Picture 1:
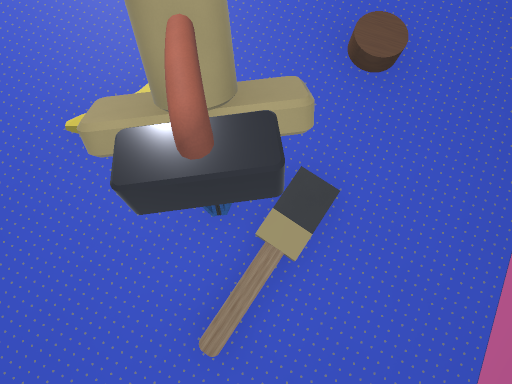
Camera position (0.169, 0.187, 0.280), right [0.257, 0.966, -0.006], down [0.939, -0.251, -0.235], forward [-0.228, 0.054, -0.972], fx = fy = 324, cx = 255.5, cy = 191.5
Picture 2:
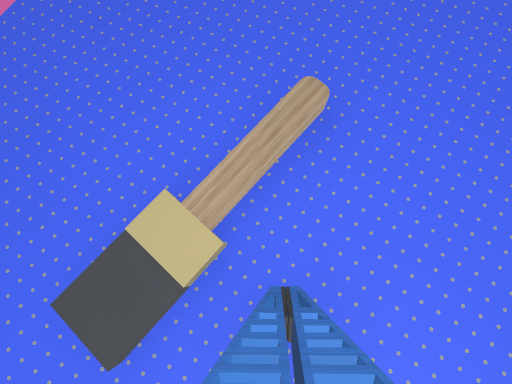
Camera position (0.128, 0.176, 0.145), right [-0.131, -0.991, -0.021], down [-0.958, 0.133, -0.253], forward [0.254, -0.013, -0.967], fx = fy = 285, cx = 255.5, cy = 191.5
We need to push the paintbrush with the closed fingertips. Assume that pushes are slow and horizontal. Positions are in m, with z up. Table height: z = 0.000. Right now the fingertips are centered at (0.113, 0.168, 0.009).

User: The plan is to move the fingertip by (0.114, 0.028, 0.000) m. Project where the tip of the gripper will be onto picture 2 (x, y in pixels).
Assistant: (201, 87)

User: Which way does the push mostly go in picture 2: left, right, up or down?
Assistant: up

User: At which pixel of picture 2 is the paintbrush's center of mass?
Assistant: (195, 218)

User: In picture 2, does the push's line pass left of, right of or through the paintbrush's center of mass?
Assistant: Right of it

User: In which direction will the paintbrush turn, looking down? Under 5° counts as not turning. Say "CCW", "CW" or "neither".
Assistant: CCW
